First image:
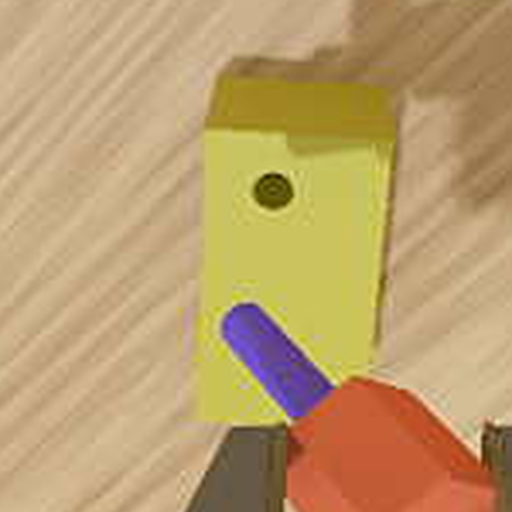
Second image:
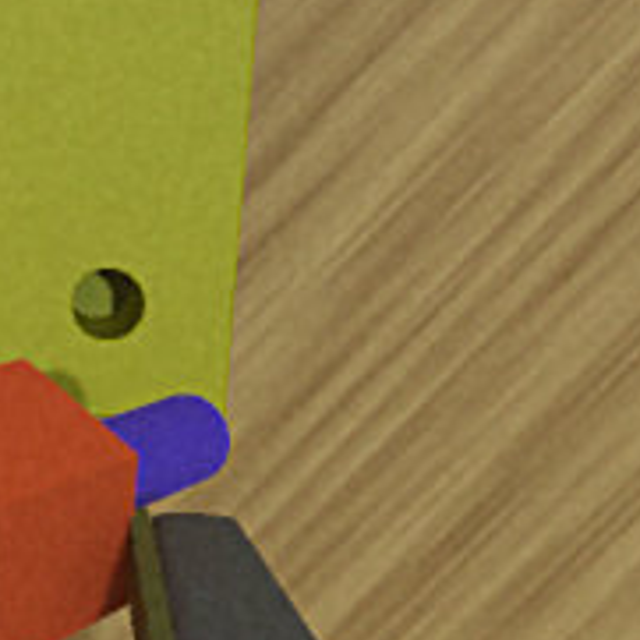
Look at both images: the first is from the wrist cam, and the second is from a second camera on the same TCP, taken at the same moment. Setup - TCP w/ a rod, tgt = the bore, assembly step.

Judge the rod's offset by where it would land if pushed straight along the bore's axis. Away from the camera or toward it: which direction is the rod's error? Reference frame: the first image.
Toward the camera.
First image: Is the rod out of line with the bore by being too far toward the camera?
Yes
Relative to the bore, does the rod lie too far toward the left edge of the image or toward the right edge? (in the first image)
It lies too far toward the left edge.
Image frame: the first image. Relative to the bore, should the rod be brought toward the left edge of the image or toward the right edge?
It should be brought toward the right edge.
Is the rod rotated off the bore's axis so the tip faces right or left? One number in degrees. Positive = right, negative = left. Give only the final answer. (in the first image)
-30
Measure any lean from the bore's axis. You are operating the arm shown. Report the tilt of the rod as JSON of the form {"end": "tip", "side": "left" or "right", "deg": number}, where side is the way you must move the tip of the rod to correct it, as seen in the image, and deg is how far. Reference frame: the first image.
{"end": "tip", "side": "right", "deg": 30}
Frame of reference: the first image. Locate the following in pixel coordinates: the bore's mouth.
[273, 191]
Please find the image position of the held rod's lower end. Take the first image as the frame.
[242, 323]
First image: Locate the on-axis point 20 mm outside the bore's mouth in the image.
[268, 250]
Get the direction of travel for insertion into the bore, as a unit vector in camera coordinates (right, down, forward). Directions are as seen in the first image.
[-0.01, -0.43, 0.90]
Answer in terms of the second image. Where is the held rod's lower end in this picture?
[187, 438]
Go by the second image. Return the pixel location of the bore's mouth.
[108, 304]
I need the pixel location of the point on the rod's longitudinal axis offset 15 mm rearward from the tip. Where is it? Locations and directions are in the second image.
[97, 473]
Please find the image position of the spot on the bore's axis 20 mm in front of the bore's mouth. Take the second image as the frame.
[126, 343]
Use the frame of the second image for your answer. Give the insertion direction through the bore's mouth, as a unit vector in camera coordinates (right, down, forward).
[0.00, -0.10, 0.99]
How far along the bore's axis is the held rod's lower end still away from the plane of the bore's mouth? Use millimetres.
44.2 mm
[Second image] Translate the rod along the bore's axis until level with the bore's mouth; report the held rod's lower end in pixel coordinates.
[133, 331]
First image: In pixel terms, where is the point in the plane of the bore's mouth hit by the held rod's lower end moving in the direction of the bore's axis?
[259, 177]
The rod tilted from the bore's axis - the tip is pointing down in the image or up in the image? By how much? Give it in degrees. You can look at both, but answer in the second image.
2° down
